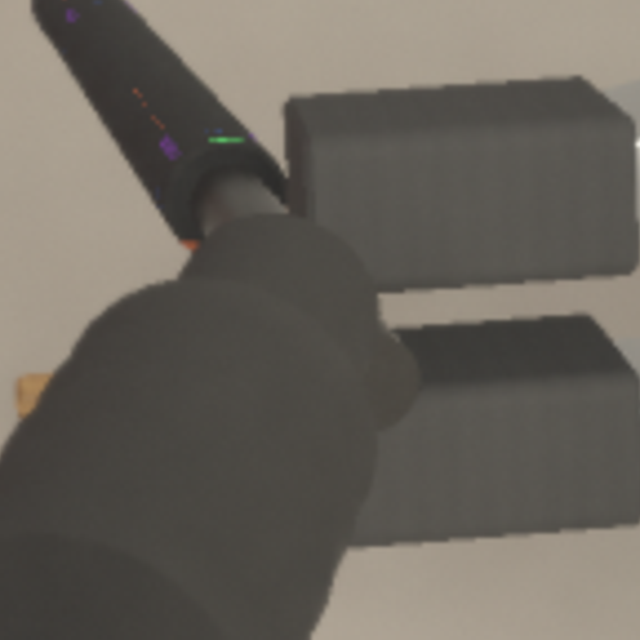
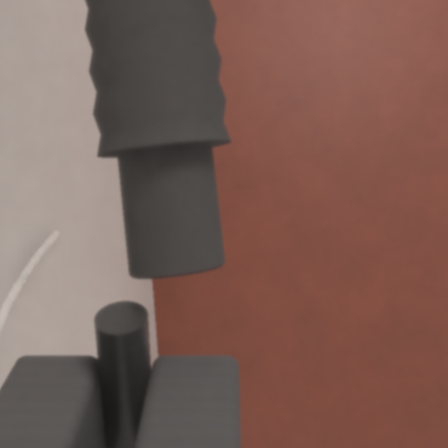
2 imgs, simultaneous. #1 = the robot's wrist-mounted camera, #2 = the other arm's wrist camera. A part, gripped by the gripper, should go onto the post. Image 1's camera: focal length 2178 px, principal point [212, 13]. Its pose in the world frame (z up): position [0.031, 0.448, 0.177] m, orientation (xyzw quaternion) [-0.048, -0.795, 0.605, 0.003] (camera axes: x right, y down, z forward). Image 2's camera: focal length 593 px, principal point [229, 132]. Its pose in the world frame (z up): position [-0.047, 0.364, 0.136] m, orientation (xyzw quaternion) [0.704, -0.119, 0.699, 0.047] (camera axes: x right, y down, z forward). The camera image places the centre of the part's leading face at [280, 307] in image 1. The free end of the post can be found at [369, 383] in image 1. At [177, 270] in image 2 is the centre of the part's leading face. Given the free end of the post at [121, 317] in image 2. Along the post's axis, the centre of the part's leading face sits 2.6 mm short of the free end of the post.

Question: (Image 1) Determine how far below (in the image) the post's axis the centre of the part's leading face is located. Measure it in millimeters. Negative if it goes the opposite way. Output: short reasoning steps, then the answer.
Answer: Leading end at [280, 307], post at [369, 383]
Gap along the axis ≈ 2.6 mm
Pushed straight on, it lands at [270, 294]
Its miss has a component of 94.7 px toward the top of the picture
Scale that way ≈ 16.07 px/mm
Offset = 94.7 / 16.07 = 5.9 mm
Answer: -5.9
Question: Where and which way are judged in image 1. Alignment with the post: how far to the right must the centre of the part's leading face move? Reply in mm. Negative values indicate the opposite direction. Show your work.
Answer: Leading end at [280, 307], post at [369, 383]
Gap along the axis ≈ 2.6 mm
Pushed straight on, it lands at [270, 294]
Its miss has a component of 99.9 px to the left
Scale that way ≈ 16.28 px/mm
Offset = 99.9 / 16.28 = 6.1 mm
Answer: +6.1
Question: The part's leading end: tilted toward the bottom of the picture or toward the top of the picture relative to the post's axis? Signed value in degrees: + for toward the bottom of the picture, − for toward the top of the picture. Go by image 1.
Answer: -8
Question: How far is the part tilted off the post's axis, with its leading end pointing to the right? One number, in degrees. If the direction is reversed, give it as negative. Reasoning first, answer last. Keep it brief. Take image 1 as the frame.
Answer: Leading end at [280, 307]
30 mm back along its center line: [135, 579]
If it were straight, that would be at [420, 498]
The difference has a component of 270.9 px to the left
At about 21.66 px/mm, that's 270.9 / 21.66 = 12.5 mm
Its back end leans asin(12.5 / 30) = 25° that way, so its leading end points to the right
Answer: +25
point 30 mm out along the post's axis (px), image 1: [529, 588]
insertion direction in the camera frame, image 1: [-0.18, -0.16, 0.97]
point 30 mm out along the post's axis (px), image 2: [102, 66]
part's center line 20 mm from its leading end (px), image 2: [161, 112]
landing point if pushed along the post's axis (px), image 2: [178, 288]
